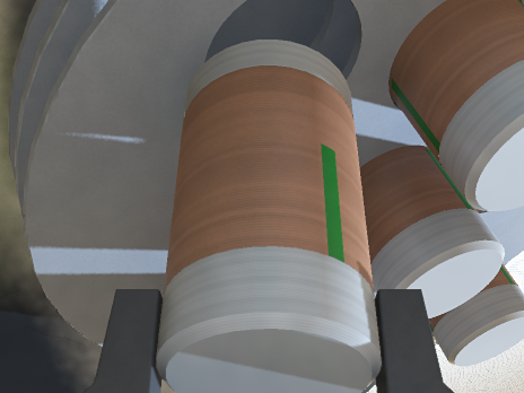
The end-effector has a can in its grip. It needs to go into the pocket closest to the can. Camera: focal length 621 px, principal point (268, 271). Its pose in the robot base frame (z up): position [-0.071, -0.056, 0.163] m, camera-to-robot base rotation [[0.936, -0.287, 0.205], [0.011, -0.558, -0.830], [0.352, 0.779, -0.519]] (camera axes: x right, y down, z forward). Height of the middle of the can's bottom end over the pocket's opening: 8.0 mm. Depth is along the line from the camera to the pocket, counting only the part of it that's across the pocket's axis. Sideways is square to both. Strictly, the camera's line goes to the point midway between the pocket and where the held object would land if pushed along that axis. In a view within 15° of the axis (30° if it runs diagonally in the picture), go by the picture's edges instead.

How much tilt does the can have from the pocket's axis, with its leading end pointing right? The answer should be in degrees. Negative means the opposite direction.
18
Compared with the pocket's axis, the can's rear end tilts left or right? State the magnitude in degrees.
18° left
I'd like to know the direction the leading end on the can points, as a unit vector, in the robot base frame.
[0.35, -0.01, -0.94]
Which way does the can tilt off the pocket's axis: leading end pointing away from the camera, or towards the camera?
Away
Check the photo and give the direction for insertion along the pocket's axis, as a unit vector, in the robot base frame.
[0.00, 0.00, -1.00]
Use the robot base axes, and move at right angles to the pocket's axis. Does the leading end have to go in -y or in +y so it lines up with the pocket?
+y
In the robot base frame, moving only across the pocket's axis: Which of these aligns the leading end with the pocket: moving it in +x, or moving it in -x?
+x
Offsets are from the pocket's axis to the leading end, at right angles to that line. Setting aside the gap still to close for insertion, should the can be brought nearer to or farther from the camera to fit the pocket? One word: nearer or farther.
nearer
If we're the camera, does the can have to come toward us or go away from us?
toward us
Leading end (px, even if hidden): (268, 106)
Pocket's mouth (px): (284, 61)
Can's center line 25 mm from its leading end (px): (268, 176)
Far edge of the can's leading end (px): (295, 156)
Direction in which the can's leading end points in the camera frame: [0.00, -0.82, 0.57]
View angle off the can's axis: 40°
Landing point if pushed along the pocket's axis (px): (258, 87)
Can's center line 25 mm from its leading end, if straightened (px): (305, 172)
